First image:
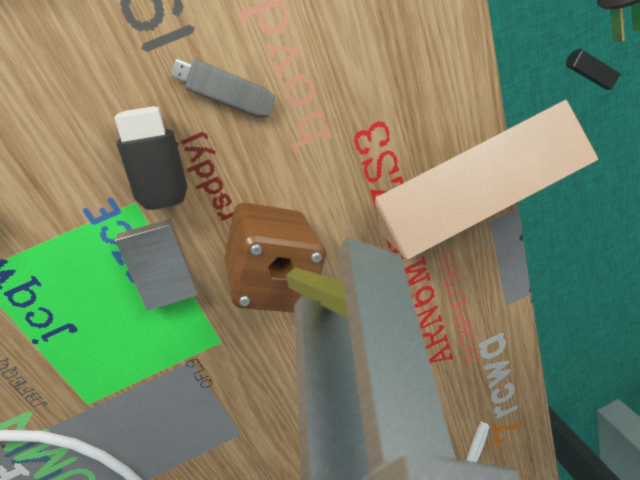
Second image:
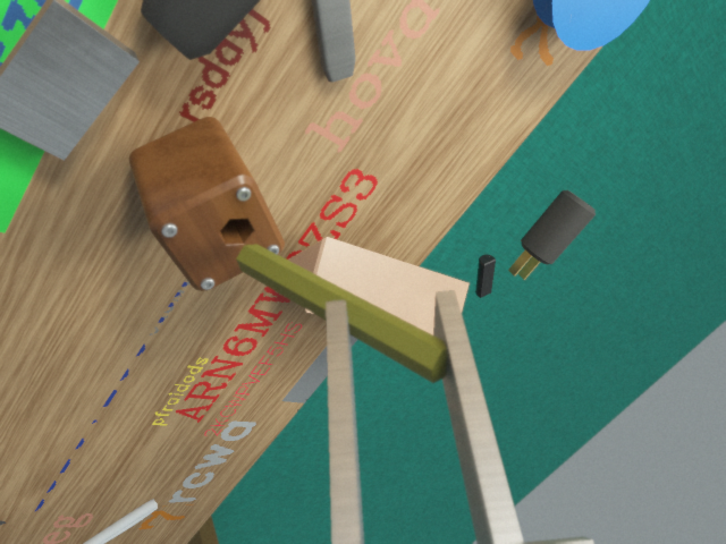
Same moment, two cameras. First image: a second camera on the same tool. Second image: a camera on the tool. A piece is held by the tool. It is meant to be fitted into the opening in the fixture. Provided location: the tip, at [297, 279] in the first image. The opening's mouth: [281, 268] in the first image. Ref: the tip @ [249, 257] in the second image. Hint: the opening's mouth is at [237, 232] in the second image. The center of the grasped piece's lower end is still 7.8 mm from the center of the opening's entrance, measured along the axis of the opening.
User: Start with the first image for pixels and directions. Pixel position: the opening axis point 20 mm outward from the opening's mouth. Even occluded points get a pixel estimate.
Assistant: [290, 290]
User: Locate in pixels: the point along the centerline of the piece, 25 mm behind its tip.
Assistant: [311, 284]
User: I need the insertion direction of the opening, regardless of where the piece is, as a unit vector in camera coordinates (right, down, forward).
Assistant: [-0.26, -0.41, 0.88]
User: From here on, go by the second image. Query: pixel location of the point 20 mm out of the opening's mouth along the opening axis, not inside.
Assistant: [254, 267]
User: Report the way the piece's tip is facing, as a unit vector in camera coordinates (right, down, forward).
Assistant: [-0.73, -0.35, 0.59]
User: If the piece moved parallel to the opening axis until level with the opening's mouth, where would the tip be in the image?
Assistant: [242, 244]
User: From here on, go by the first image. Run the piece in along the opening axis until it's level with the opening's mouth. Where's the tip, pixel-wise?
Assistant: [293, 270]
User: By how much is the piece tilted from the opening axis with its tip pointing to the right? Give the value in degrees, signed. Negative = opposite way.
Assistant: -9.2
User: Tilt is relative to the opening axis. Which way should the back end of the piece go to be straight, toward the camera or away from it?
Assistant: Away from the camera, by 21.6°.
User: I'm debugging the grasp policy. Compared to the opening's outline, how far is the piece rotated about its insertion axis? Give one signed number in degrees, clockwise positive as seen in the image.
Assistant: 8.3°
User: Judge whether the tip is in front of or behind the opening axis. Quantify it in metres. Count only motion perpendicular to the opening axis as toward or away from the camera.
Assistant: 0.0037 m behind
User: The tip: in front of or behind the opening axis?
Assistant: Behind
